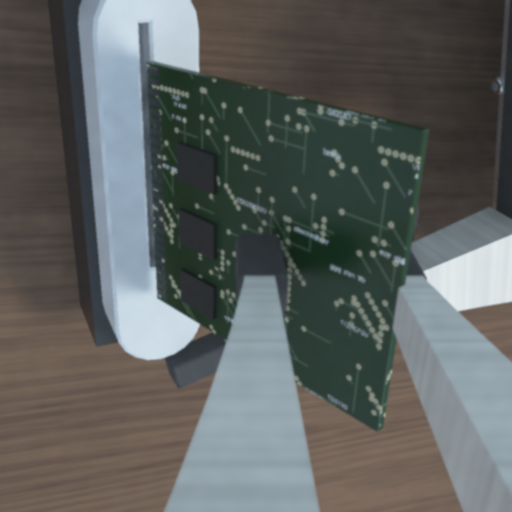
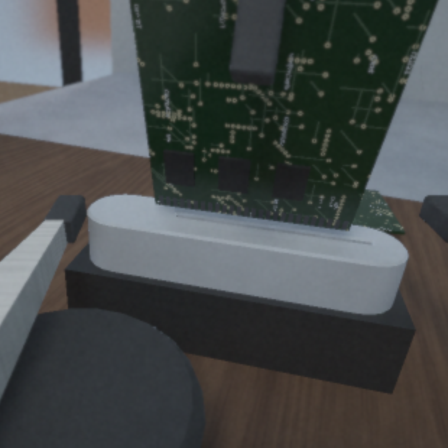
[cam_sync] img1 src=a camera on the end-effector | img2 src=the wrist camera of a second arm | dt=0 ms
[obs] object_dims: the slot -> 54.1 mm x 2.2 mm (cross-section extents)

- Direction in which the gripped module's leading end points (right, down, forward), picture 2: [0.03, 0.68, 0.74]
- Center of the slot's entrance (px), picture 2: (270, 227)
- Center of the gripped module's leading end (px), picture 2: (248, 215)
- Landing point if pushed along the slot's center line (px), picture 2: (247, 224)

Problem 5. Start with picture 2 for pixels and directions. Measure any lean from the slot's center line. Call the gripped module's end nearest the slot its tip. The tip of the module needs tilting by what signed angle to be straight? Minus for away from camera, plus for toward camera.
+22°

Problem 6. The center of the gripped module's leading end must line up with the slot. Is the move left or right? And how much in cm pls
Right, 0.64 cm
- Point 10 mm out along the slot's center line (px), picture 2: (275, 194)

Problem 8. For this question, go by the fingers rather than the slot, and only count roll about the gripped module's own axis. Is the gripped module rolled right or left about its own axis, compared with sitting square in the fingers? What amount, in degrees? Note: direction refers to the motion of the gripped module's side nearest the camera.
0°
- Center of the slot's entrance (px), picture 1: (150, 156)
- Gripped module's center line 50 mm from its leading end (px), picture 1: (340, 271)
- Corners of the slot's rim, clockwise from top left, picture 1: (138, 24), (149, 23), (159, 266), (150, 268)
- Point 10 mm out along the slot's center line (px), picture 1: (163, 171)
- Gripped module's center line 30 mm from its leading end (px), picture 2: (258, 125)
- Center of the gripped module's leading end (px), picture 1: (154, 189)
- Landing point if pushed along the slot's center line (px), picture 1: (151, 184)

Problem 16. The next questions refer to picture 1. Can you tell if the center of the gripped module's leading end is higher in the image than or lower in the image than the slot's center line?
Lower

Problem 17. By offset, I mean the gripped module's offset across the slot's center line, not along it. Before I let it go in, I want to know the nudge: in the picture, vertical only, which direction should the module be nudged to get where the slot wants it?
Up

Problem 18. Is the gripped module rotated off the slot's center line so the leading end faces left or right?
Left

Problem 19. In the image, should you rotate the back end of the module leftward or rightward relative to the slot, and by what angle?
Leftward, 22°
